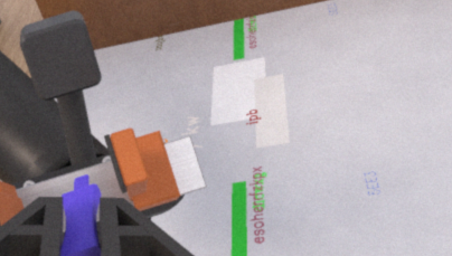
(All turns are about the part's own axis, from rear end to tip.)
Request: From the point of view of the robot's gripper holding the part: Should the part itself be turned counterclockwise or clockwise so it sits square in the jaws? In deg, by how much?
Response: Clockwise, 22°
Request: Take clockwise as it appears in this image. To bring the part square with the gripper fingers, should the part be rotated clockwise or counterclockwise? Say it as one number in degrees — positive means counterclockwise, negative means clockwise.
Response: -22
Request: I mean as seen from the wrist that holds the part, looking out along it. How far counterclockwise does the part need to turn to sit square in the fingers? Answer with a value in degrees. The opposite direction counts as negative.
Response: -22
